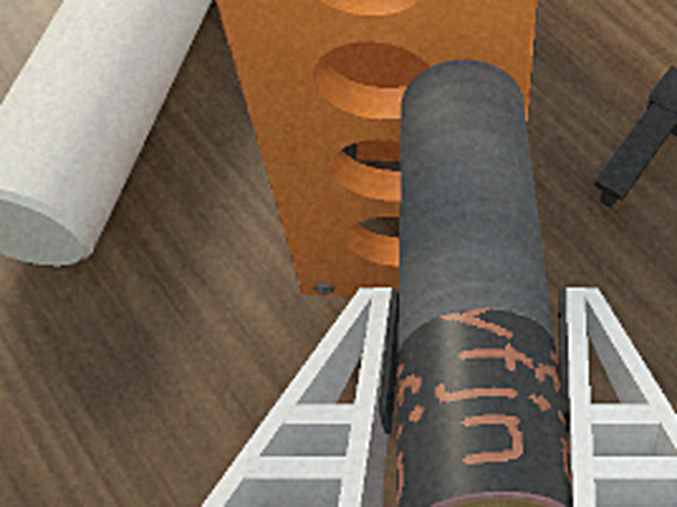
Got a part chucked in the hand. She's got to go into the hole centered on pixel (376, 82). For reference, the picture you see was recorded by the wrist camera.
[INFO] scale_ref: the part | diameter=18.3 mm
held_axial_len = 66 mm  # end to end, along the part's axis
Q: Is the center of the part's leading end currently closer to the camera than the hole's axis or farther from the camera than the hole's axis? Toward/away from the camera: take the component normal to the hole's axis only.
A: Closer
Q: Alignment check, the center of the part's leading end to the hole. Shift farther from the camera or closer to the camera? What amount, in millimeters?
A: Farther, 2.5 mm
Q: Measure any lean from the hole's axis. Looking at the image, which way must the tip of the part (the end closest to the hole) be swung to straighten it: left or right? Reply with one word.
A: right
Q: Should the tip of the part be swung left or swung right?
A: It should be swung right.
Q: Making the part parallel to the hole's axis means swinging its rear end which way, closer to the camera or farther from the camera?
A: Farther
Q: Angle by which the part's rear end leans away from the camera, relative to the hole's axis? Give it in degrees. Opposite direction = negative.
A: -11.2
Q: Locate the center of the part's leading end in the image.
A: [462, 104]
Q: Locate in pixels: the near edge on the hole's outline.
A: [378, 42]
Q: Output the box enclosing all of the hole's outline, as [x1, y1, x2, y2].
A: [313, 41, 437, 119]
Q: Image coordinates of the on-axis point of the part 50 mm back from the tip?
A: [480, 405]
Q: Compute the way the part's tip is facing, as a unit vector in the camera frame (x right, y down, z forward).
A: [-0.09, -0.65, 0.75]
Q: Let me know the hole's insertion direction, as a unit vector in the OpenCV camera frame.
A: [0.01, -0.78, 0.62]
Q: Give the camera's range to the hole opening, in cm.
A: 15.3 cm
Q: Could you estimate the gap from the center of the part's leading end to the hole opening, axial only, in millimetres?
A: 4.4 mm
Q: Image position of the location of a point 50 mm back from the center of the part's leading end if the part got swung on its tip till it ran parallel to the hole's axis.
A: [437, 441]
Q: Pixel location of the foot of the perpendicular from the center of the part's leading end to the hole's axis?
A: [372, 105]
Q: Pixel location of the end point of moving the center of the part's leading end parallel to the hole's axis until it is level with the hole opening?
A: [464, 81]
